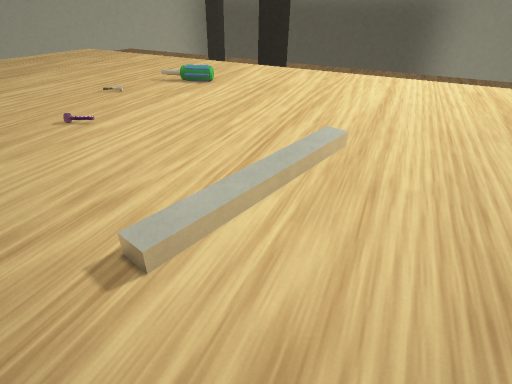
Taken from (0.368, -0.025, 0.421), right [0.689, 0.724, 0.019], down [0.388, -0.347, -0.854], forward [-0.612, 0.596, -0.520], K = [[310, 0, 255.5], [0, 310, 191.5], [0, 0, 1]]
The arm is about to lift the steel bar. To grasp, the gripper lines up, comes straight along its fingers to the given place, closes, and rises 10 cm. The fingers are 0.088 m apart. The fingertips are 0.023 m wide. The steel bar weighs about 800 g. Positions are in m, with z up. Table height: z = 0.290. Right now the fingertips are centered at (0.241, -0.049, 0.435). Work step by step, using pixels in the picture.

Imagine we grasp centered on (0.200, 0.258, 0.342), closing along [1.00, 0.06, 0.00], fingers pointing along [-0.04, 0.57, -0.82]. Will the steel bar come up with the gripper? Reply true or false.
Open fingertips: (306, 89) and (385, 106)
Their height above the table: 0.052 m
Way in: clear.
Between the pads: nothing. They close 0.051 m to the side of it.
Answer: false
